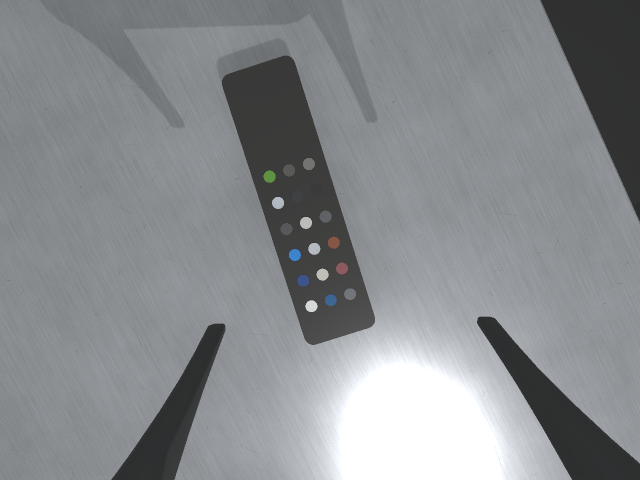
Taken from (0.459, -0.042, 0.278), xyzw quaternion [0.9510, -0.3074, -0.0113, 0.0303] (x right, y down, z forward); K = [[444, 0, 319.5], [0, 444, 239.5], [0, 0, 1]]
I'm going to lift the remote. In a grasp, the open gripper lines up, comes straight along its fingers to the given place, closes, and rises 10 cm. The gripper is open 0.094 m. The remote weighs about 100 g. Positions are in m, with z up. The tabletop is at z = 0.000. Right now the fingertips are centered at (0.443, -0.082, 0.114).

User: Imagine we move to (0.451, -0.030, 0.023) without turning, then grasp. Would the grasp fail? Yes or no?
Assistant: Yes

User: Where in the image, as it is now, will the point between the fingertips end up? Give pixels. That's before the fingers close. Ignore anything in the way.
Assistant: (298, 201)

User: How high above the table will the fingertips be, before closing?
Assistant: 0.023 m

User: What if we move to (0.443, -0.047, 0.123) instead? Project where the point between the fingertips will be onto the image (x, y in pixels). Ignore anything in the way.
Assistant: (294, 249)

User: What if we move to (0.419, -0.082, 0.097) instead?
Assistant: (300, 346)

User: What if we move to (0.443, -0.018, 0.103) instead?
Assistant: (253, 185)

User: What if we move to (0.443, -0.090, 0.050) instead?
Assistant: (351, 304)
